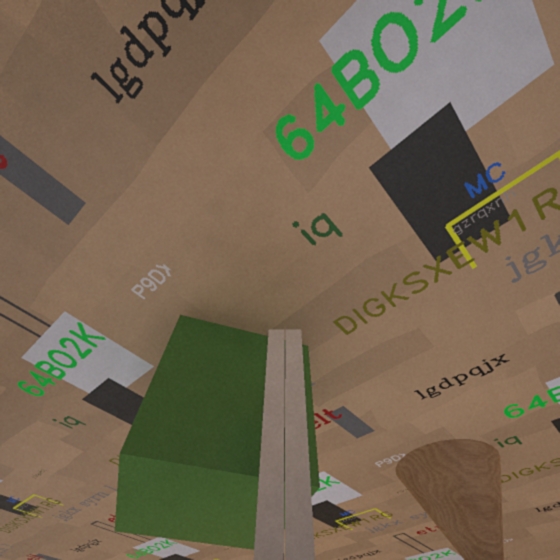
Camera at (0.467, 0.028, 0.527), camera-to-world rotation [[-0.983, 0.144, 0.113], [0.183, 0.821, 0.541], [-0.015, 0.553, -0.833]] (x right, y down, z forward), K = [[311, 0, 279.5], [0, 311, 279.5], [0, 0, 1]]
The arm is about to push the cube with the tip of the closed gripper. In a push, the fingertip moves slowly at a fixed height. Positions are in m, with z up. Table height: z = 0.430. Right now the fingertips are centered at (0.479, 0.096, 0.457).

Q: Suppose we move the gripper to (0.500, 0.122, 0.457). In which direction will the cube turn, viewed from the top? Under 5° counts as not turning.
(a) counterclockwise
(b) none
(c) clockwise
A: b

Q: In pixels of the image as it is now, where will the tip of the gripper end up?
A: (240, 400)

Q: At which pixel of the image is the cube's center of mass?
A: (221, 429)

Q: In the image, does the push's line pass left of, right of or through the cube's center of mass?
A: Through it

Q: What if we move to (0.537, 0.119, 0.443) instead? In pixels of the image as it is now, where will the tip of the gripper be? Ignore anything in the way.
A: (153, 375)

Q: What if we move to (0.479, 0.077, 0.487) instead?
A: (268, 382)

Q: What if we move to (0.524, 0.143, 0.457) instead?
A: (196, 436)

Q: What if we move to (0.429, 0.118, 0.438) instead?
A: (424, 330)

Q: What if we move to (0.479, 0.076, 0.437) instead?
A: (274, 253)

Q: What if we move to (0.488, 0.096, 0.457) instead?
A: (256, 344)
